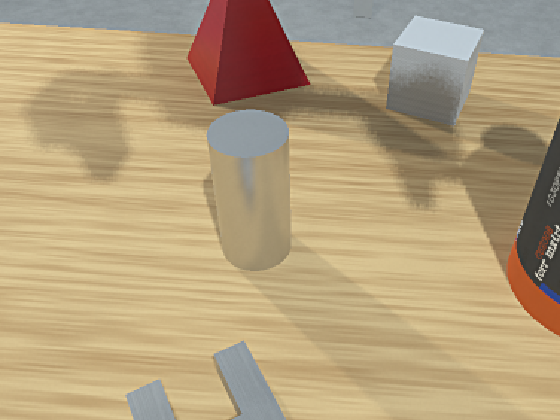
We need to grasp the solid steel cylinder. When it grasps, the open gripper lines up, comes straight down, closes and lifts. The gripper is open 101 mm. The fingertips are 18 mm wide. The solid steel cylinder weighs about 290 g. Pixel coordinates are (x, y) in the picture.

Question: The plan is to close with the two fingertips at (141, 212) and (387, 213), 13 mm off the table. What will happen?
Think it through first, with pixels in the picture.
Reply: Way in: clear.
The fingers overlap it by 45 mm from their tips.
Width at the pads: 30 mm
Once gripped, the pads press on it about 5° from head-on.
Weight: about 290 g
Center of mass: (253, 193), 7 mm horizontally from the middle of where it's gripped
The pads can hold that.
Answer: It's held firmly, and lifts cleanly.
